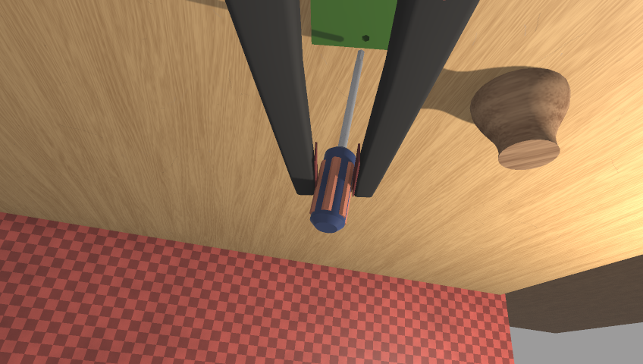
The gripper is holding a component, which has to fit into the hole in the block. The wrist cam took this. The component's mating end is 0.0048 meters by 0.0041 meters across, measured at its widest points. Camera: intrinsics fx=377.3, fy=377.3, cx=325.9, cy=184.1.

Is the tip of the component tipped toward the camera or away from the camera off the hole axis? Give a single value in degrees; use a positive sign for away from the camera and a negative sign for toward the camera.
4

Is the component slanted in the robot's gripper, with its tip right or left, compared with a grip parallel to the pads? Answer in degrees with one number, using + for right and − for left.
8

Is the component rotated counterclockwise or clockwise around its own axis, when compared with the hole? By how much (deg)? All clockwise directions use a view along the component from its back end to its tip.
Hard to tell from this view: probably between 7° clockwise and 32° counterclockwise. I'd look again from closer, or from another side.

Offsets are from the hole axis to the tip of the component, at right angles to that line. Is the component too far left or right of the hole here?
left

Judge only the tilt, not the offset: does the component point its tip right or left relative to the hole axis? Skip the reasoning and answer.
right

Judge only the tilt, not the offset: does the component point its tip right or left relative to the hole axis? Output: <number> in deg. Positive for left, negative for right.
-5

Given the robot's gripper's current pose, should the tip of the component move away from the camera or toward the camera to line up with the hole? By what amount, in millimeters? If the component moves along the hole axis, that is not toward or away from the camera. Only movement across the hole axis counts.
toward, 4 mm

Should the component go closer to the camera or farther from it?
Closer

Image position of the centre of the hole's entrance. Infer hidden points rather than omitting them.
[365, 38]

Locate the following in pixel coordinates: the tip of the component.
[361, 52]

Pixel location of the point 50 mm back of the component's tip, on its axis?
[350, 107]

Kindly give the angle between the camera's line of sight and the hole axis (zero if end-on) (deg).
40°

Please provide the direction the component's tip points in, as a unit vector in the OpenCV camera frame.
[0.18, -0.83, 0.53]

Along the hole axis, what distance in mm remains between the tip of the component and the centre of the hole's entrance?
8 mm

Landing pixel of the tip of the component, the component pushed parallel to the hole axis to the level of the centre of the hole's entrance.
[361, 43]
